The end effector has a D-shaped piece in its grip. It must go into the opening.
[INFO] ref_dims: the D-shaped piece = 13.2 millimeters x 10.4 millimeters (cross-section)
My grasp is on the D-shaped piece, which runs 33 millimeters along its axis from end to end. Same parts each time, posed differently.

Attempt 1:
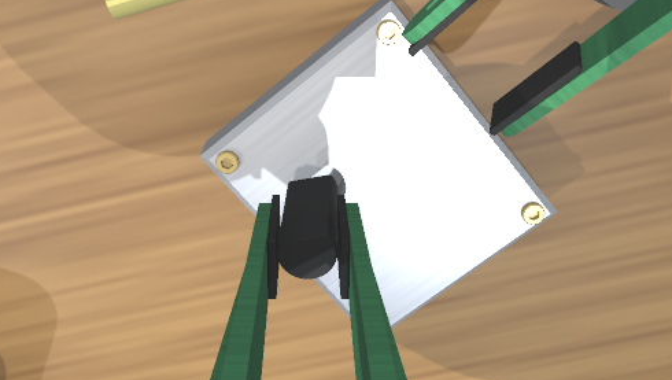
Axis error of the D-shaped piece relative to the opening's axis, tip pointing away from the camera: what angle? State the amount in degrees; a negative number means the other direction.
-2
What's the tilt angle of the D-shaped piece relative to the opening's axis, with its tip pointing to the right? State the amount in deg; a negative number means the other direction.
3
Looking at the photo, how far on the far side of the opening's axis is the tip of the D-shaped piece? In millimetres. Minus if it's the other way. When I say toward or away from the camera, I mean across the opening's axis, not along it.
-2.9
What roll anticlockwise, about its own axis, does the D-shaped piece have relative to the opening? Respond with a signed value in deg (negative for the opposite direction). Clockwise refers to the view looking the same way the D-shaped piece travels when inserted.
-28
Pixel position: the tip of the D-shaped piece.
(312, 190)
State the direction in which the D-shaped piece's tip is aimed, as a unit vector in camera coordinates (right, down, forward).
[0.04, -0.35, 0.94]

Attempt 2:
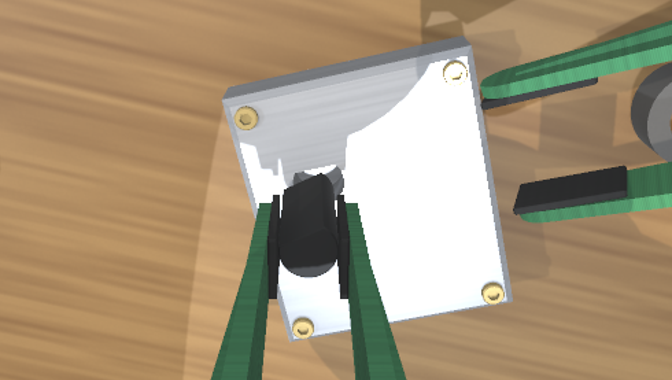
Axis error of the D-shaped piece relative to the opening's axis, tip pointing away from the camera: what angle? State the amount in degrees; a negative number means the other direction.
1
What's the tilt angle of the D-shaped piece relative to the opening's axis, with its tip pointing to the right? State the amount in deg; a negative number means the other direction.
-2
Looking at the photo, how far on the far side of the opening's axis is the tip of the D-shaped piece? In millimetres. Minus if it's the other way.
0.3
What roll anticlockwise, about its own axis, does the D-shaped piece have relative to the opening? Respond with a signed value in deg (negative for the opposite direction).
13
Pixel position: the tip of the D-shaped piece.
(308, 192)
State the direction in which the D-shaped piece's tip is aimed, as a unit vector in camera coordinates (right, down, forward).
[0.00, -0.32, 0.95]

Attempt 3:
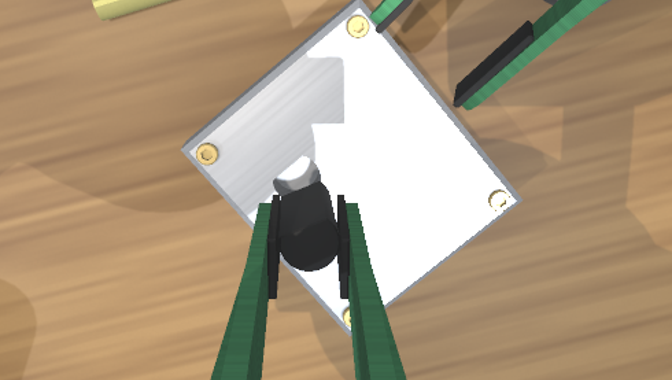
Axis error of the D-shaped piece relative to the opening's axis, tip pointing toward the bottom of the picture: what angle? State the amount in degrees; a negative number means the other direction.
0
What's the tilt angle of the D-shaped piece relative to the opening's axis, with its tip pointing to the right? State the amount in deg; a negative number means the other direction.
0
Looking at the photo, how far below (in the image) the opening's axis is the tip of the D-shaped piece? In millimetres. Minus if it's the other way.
1.5
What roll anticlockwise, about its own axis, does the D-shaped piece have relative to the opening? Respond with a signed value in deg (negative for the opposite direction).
-18
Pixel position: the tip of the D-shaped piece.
(305, 201)
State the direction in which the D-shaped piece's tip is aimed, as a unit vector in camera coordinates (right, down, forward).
[-0.03, -0.19, 0.98]

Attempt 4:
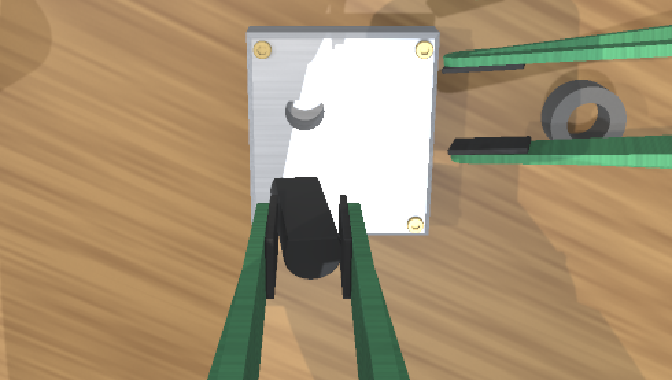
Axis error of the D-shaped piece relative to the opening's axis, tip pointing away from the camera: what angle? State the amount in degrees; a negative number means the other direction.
-3
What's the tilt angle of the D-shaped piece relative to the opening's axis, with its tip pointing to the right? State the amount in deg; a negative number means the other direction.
-8
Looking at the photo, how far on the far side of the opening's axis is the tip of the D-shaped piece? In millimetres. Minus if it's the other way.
1.4
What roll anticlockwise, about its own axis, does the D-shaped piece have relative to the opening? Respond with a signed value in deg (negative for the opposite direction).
0
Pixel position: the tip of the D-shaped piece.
(295, 190)
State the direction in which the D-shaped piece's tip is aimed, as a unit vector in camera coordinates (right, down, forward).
[-0.13, -0.36, 0.92]

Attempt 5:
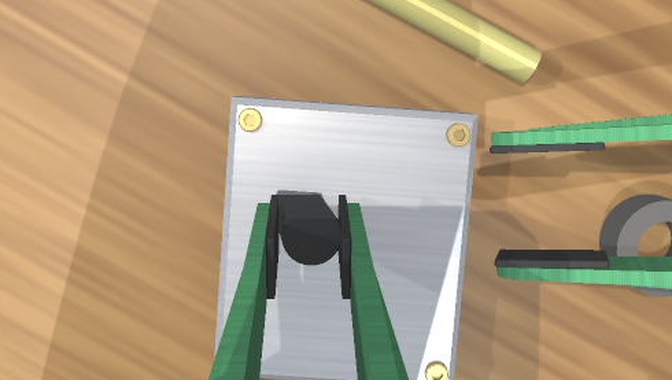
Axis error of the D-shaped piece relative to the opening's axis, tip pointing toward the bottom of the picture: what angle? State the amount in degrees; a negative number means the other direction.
0
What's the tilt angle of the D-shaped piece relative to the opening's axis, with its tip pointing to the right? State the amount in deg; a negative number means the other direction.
-5
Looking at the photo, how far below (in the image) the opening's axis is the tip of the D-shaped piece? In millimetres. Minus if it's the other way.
0.2
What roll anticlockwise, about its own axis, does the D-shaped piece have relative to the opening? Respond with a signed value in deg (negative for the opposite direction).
4
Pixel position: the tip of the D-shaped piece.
(298, 208)
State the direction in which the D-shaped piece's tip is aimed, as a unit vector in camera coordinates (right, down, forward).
[-0.10, -0.09, 0.99]
